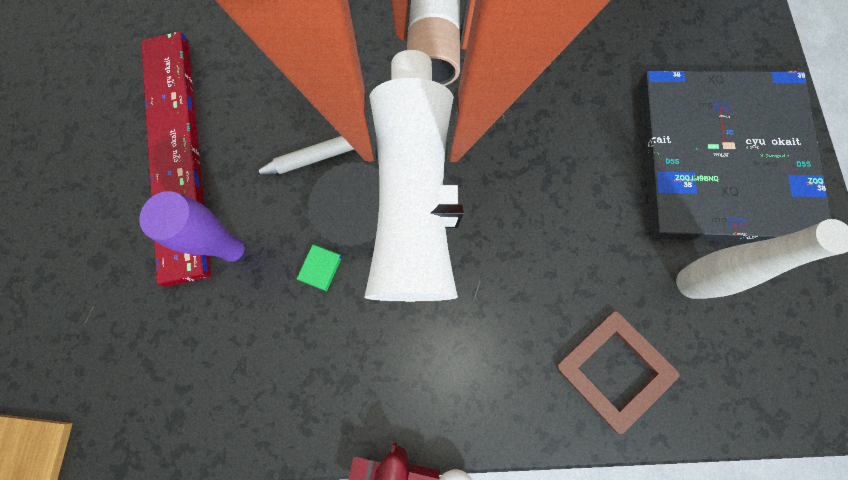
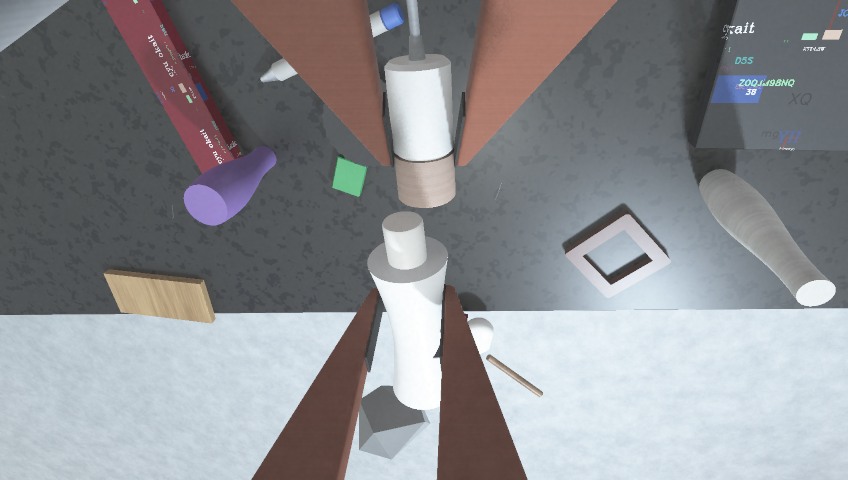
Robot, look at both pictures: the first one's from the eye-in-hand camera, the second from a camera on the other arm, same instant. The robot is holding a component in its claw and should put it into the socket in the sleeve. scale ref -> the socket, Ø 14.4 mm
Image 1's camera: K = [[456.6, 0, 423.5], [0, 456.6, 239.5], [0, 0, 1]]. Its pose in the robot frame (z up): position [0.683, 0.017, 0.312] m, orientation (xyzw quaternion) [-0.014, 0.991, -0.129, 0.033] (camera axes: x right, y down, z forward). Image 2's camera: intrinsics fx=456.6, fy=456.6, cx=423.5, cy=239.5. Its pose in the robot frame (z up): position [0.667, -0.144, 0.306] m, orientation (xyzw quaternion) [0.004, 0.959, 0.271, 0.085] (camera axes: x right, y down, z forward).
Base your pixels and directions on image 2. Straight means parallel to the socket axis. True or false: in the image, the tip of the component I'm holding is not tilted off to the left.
False
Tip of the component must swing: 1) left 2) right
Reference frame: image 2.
2
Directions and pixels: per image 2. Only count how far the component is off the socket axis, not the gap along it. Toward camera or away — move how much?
9.6 mm away from the camera.
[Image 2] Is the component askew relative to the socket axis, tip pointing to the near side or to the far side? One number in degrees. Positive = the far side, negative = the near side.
-2.1
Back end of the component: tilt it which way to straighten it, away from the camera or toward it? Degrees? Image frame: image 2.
Toward the camera, 2.1°
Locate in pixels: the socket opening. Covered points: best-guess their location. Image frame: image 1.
x=432, y=72
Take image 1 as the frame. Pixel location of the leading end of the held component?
x=411, y=61
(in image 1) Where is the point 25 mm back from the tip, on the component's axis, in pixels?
x=411, y=133
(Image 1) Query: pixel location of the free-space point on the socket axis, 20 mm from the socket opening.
x=432, y=124
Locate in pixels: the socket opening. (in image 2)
x=427, y=195
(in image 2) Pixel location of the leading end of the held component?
x=402, y=221
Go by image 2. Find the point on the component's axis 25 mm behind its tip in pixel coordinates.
x=411, y=283
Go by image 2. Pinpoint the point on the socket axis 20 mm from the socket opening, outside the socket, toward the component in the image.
x=430, y=246
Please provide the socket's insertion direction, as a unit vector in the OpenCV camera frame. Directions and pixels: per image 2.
[-0.07, -0.85, -0.52]
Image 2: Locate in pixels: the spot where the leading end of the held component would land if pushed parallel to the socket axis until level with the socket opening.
x=401, y=211
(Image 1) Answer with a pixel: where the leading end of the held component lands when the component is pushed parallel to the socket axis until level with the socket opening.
x=411, y=52
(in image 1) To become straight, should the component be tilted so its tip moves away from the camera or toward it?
It should be tilted so its tip moves away from the camera.
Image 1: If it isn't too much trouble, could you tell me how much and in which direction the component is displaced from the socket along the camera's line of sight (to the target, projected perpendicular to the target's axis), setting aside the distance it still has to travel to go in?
10.7 mm toward the camera
